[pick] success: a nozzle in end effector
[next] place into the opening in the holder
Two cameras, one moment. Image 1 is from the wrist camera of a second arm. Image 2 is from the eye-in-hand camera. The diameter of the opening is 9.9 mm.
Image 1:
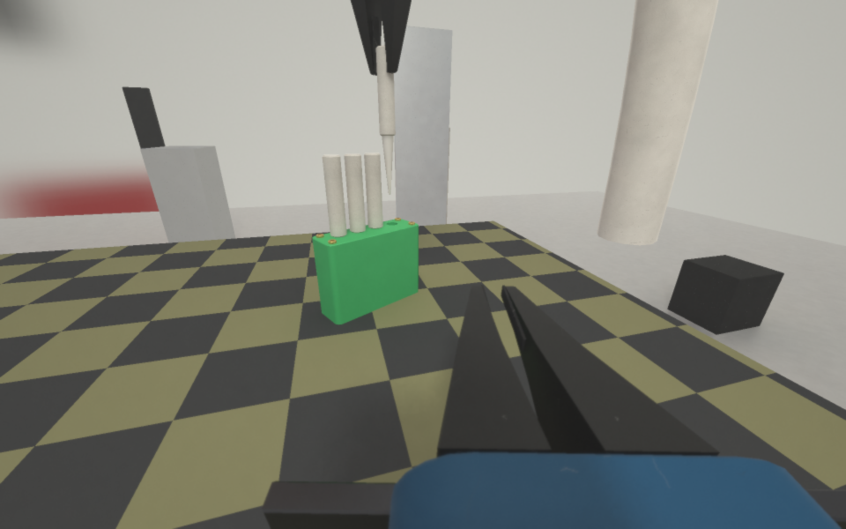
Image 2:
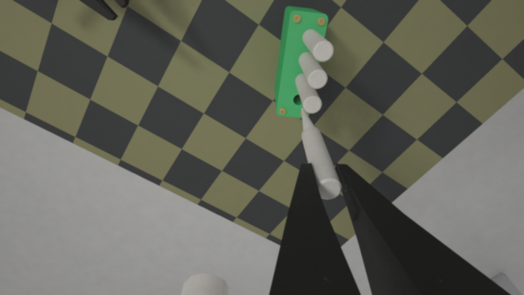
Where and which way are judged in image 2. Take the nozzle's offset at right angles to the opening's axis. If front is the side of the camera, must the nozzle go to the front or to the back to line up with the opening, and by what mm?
To the back, 2 mm.
